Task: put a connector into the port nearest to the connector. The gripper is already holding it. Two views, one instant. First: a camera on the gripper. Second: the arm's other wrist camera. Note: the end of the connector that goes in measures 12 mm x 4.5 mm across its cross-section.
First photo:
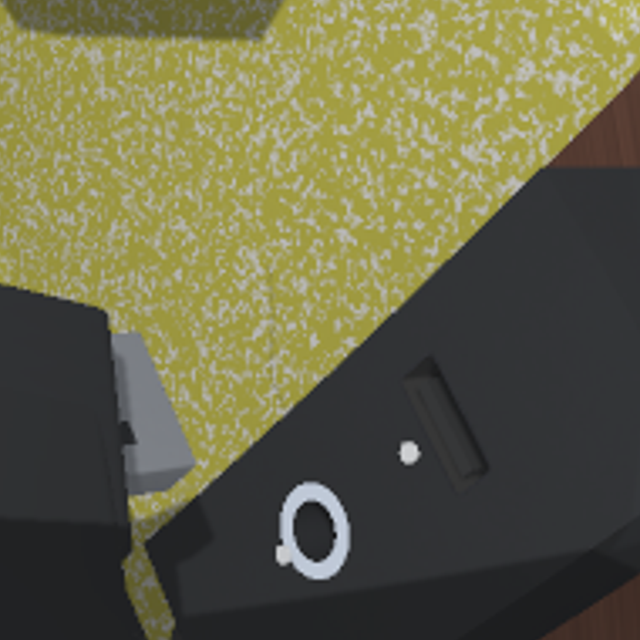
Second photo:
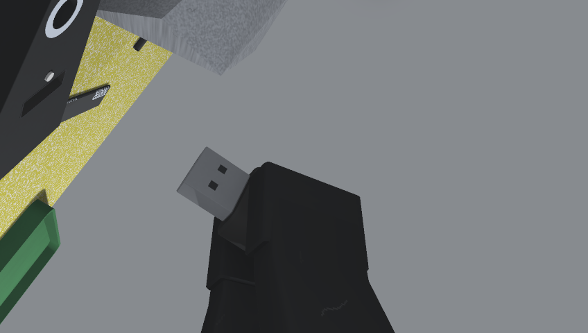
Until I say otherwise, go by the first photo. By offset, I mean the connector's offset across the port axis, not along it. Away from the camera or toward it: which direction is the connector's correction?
Toward the camera.
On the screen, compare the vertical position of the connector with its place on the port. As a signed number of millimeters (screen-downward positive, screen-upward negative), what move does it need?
+4.7 mm
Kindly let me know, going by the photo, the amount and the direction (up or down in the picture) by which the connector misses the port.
Up, 4.7 mm
